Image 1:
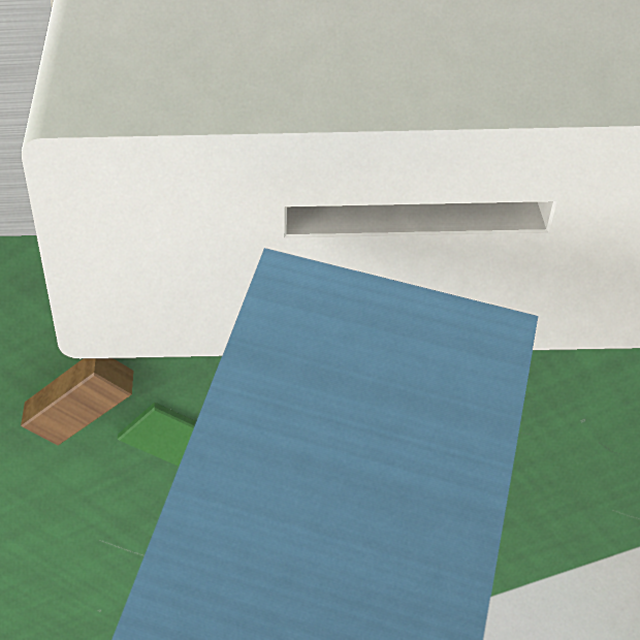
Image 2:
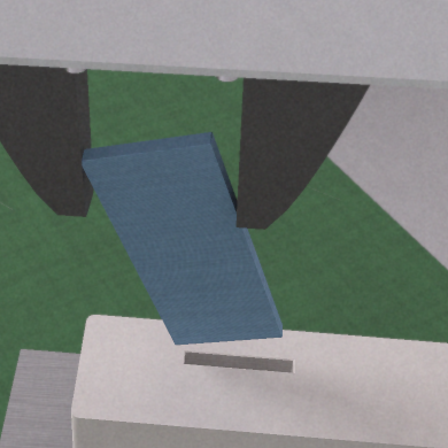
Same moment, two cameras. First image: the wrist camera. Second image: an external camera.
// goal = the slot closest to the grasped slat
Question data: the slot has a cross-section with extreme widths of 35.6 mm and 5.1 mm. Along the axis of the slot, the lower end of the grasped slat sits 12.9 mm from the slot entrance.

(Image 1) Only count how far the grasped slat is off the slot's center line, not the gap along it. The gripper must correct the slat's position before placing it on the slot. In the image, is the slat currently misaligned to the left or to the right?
To the left
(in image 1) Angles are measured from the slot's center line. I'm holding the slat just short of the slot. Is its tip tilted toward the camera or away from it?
Toward the camera.
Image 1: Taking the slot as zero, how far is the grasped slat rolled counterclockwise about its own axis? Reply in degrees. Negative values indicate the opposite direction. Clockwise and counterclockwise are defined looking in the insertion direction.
-3
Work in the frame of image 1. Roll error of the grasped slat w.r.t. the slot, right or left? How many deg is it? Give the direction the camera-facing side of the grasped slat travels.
Right, 3°
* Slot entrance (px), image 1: (418, 219)
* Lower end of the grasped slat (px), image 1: (396, 290)
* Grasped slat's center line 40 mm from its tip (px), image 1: (314, 582)
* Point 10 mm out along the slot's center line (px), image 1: (428, 272)
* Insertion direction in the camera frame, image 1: [-0.01, -0.69, 0.73]
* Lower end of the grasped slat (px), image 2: (228, 335)
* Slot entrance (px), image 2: (239, 361)
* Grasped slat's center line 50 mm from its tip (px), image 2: (185, 239)
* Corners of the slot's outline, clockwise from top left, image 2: (185, 351), (293, 360), (293, 372), (184, 363)
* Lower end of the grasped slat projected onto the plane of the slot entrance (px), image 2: (225, 361)
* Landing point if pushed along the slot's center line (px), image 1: (384, 222)
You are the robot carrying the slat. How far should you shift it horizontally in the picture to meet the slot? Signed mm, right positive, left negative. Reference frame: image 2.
+5 mm
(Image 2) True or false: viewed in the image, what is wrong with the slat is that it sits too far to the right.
False
